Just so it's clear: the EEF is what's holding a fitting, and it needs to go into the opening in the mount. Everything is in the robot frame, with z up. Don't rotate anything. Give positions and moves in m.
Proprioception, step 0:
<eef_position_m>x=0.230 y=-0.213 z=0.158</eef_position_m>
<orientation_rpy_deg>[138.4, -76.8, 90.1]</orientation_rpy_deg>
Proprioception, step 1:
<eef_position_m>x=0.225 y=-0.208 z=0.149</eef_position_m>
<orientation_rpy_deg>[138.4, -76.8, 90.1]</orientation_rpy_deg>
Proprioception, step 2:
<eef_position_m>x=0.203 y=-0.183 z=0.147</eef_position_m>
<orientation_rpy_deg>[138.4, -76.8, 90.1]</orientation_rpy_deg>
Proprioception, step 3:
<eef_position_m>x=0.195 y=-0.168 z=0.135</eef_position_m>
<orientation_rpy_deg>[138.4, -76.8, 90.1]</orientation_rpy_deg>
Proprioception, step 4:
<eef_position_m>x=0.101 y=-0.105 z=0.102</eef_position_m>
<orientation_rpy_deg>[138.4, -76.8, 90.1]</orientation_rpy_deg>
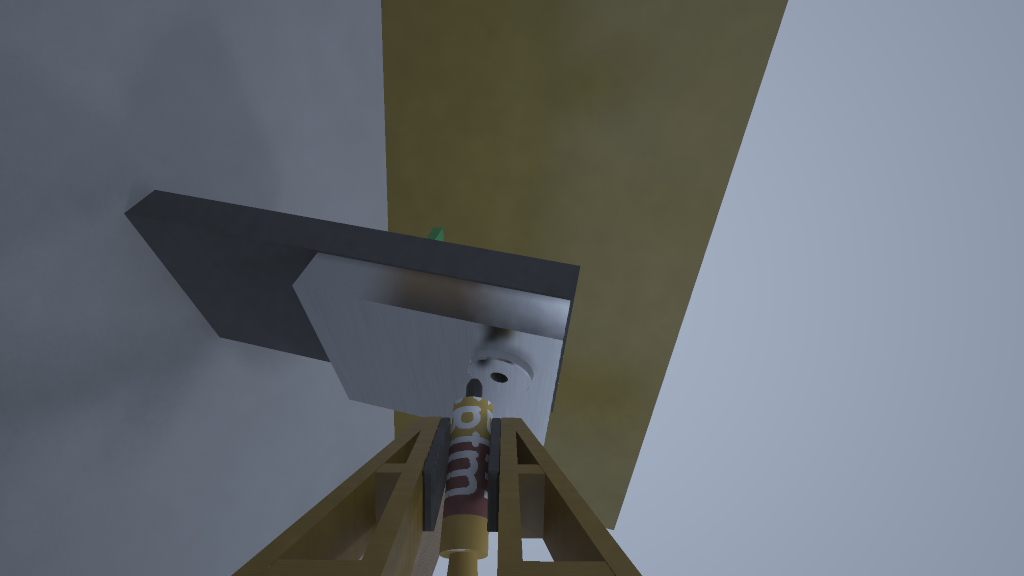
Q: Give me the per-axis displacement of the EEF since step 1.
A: x=-0.124 y=0.103 z=-0.047
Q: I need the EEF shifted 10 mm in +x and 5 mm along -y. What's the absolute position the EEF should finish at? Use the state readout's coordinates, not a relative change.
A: x=0.111 y=-0.110 z=0.102
